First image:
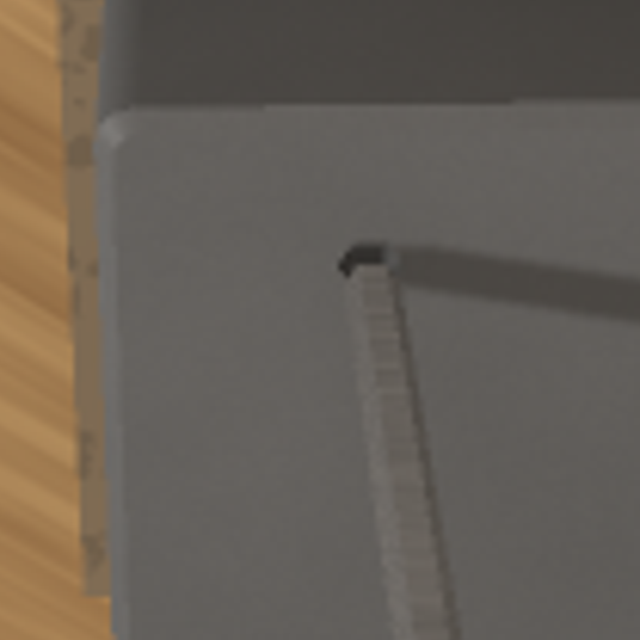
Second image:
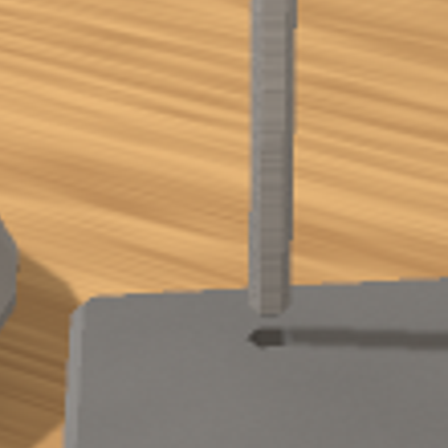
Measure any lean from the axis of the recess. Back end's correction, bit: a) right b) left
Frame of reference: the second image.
b

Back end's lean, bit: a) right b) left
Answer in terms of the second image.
a

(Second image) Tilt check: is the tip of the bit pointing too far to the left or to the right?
left
